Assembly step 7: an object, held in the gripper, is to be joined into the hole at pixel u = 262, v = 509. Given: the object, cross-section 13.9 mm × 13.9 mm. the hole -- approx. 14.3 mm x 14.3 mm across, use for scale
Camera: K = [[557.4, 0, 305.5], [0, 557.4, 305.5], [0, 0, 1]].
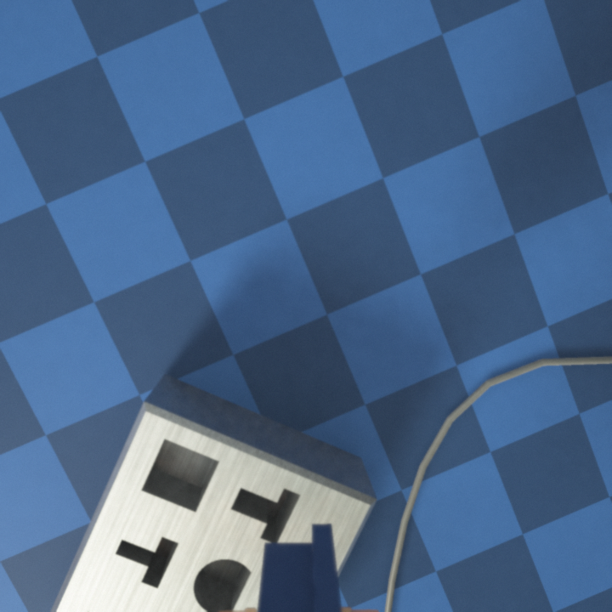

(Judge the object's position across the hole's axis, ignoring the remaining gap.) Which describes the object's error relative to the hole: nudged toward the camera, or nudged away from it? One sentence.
It's nudged toward the camera.

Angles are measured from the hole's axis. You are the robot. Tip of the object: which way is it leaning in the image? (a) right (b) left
a

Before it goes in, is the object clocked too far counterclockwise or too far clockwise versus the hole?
counterclockwise

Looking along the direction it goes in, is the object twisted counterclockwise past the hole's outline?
Yes.

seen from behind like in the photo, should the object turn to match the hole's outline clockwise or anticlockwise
clockwise

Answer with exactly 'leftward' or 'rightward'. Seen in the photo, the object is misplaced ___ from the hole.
rightward

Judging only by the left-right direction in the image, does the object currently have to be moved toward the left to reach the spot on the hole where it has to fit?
Yes
